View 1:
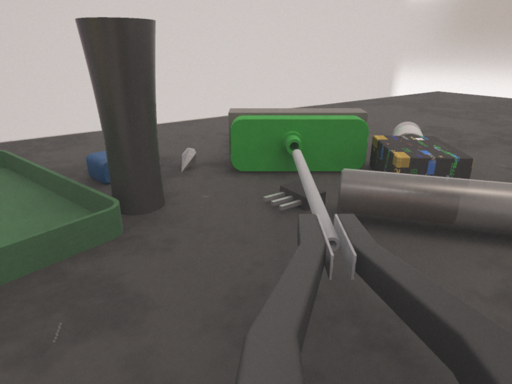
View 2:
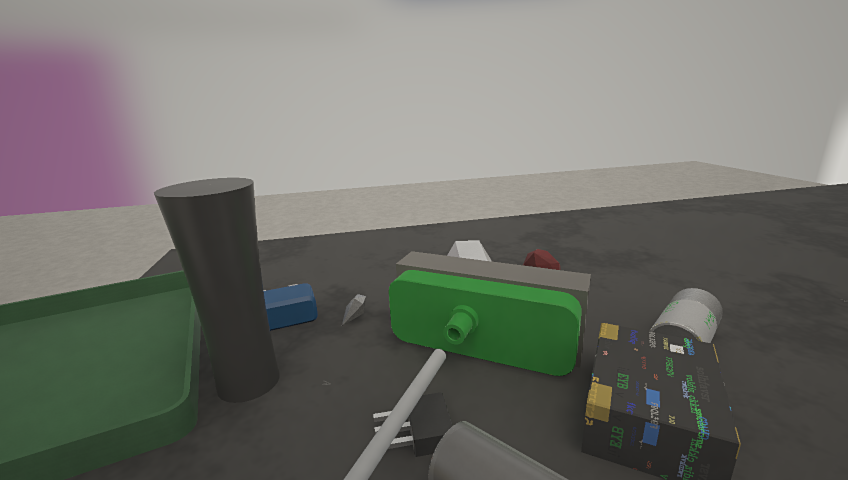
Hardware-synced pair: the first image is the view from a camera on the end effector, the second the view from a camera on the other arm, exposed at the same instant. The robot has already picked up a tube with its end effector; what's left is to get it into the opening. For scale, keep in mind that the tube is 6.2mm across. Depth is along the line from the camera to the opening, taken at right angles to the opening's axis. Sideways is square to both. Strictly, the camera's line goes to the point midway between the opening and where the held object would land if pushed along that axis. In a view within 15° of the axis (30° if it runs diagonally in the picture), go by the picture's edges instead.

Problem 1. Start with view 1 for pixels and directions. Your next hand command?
It's lined up and straight, so guide it straight in.
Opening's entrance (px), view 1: (294, 147)
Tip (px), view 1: (297, 153)
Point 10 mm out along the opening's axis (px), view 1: (295, 150)
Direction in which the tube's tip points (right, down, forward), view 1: [0.00, -0.37, 0.93]
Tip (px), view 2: (439, 354)
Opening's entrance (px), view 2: (453, 334)
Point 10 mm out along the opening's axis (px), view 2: (446, 345)
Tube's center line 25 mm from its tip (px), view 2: (416, 389)
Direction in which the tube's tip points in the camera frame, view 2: [0.41, -0.32, 0.85]
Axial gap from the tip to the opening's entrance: 18.4 mm
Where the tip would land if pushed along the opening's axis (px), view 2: (453, 334)
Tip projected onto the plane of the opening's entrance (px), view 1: (294, 146)
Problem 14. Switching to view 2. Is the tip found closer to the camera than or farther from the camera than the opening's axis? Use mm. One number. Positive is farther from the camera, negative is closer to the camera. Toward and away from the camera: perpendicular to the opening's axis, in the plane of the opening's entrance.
-0.1
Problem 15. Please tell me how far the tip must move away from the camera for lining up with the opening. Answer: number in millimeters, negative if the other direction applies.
0.1
